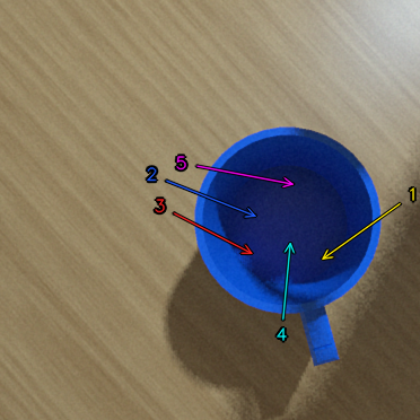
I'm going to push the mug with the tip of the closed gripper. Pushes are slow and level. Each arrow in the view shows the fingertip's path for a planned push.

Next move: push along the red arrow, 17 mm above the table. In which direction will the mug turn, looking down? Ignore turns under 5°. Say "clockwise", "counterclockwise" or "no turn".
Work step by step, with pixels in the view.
The push goes from (174, 213) to (251, 253).
In the view, it goes mostly right.
The center of mass is at (290, 232).
The push's line passes below the center of mass.
Pushing right, below the center of mass, turns it counterclockwise.
Answer: counterclockwise
